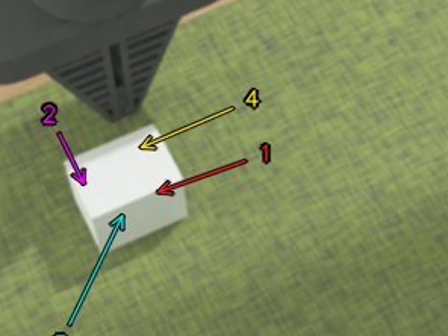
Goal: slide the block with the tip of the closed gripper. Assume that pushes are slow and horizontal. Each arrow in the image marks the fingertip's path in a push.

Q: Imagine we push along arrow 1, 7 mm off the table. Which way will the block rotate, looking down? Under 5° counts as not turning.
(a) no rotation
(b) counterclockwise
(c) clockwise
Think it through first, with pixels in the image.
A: The push goes from (245, 161) to (158, 191).
In the image, it goes mostly left.
The center of mass is at (127, 189). Projected to the push's height, it's at (130, 201).
The push's line passes through the center of mass.
Pushing left, through the center of mass, slides it with almost no turn.
Answer: a
